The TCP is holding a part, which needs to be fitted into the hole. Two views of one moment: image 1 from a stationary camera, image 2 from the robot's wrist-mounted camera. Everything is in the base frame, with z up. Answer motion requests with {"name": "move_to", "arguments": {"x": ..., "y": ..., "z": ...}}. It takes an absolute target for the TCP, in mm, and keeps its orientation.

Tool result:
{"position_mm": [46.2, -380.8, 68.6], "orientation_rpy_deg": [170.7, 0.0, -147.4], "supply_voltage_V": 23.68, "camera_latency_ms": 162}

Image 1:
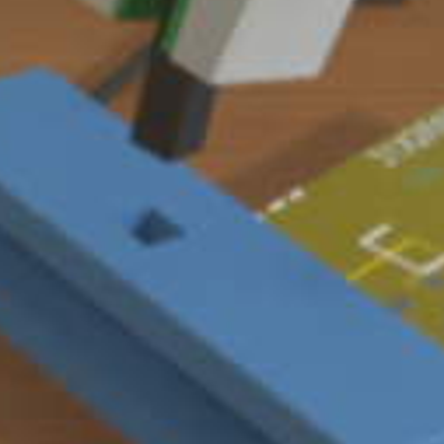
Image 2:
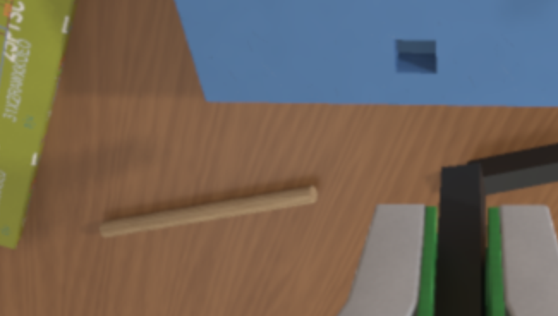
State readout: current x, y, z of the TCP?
[46.2, -380.8, 68.6]
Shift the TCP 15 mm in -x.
{"name": "move_to", "arguments": {"x": 31.2, "y": -380.8, "z": 68.6}}
